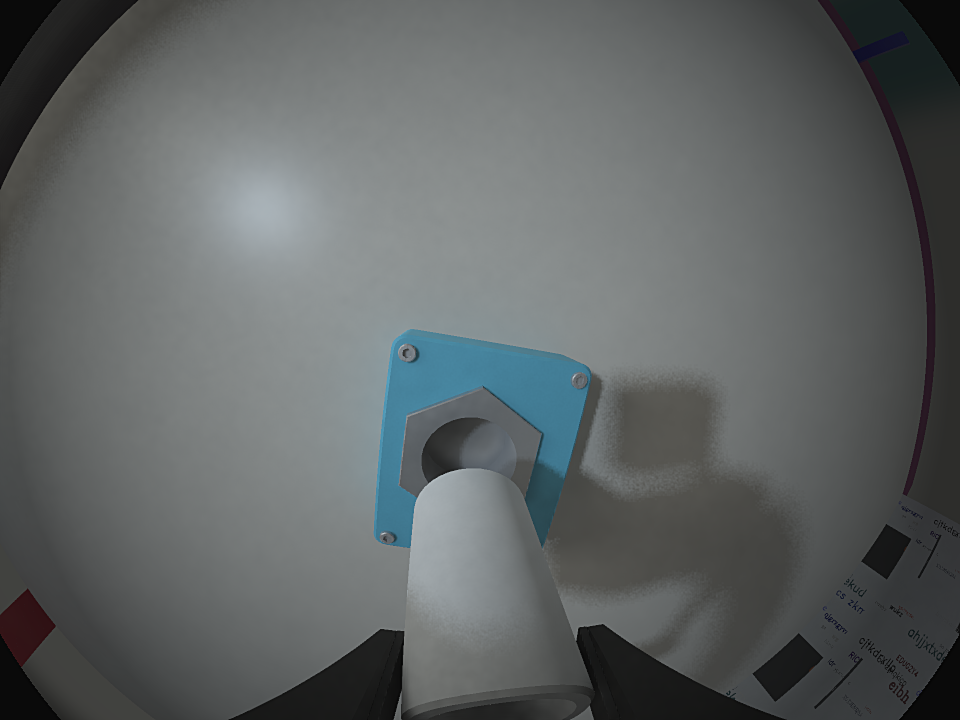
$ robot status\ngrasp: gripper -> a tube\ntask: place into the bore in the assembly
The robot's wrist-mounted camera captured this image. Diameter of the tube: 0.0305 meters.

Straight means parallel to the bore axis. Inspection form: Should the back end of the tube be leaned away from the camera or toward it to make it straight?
The back end should be leaned 4.6° toward the camera.
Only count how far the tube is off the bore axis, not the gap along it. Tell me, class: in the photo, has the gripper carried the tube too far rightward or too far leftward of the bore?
It has carried it too far leftward.
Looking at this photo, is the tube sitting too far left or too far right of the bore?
It's sitting too far left.
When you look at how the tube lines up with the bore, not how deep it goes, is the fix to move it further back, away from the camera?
No
